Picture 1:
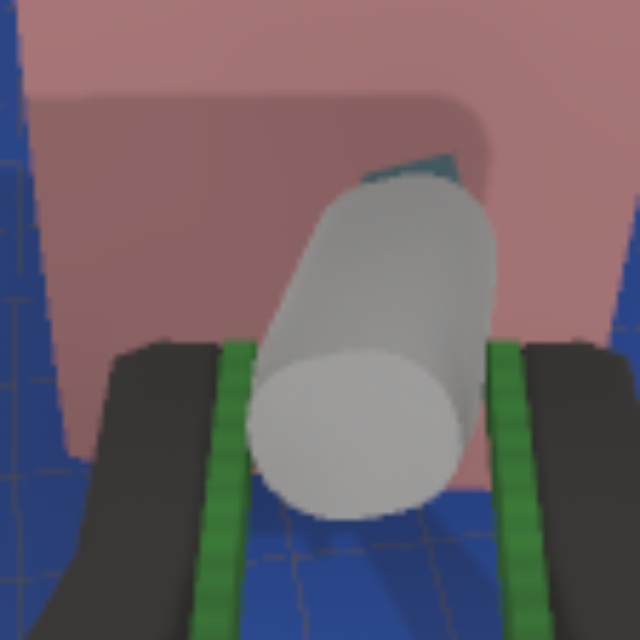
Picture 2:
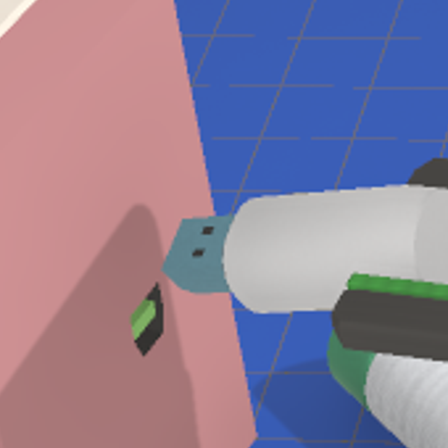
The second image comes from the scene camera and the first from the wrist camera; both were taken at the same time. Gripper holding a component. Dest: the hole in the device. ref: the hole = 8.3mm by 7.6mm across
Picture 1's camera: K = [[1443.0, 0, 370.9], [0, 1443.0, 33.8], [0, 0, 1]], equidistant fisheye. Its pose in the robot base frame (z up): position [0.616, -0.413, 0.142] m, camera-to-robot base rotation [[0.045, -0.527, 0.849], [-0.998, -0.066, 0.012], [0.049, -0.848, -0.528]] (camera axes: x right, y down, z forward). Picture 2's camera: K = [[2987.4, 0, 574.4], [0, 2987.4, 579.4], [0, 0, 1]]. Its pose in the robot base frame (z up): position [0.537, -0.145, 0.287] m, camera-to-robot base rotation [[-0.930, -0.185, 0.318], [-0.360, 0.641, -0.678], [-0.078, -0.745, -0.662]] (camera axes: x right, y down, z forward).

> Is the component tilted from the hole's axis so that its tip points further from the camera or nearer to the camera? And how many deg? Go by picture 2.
further, 16 deg
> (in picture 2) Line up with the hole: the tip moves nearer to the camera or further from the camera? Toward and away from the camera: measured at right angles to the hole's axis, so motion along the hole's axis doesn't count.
further
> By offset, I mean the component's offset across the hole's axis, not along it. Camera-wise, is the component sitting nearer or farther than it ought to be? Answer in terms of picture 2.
nearer
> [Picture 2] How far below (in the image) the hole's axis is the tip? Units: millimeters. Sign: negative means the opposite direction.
-8.8
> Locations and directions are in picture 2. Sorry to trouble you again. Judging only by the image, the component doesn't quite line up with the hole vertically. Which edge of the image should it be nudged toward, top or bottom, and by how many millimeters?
Bottom, 8.8 mm
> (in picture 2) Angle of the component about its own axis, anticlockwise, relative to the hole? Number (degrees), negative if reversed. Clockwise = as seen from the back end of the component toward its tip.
21
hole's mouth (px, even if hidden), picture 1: (410, 242)
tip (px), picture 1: (420, 200)
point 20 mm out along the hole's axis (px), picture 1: (404, 391)
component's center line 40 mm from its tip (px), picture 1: (358, 418)
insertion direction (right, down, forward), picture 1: [0.04, -0.53, 0.85]
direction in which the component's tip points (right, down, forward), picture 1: [0.13, -0.23, 0.97]
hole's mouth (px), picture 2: (148, 322)
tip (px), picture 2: (186, 260)
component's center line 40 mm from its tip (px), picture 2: (429, 243)
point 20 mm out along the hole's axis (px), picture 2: (283, 346)
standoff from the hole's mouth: 7.6 mm
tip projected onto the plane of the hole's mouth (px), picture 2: (135, 251)
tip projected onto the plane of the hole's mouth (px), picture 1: (421, 148)
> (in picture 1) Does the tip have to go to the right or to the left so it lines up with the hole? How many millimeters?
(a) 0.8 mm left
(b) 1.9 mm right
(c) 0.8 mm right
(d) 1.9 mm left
a
